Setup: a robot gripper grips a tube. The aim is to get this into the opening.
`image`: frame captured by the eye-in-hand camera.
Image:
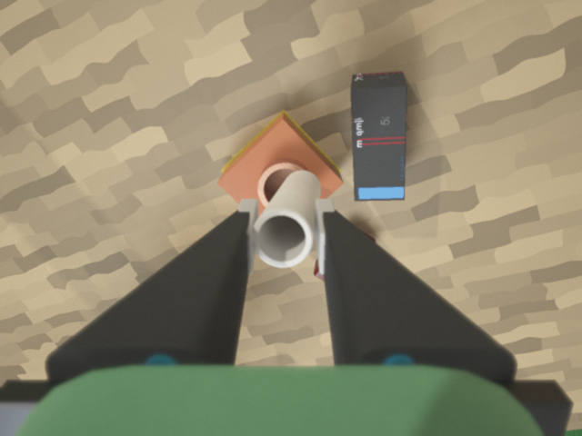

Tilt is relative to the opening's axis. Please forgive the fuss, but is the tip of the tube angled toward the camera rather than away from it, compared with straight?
No
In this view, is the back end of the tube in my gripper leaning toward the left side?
Yes
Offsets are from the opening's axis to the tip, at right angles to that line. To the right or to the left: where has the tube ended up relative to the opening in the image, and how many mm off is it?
To the right, 8.8 mm
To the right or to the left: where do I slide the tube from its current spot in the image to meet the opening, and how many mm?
To the left, 8.8 mm
